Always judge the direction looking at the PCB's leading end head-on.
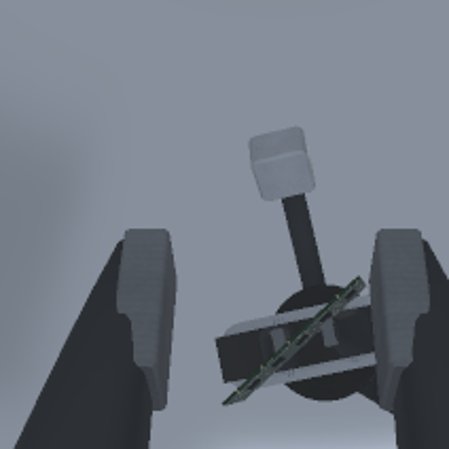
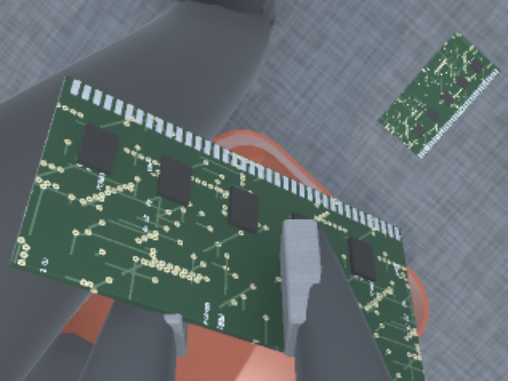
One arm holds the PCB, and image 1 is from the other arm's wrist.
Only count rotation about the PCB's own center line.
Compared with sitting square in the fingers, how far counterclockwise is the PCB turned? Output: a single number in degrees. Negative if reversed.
30.9
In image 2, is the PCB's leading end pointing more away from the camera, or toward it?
Away
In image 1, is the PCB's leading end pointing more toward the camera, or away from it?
Toward
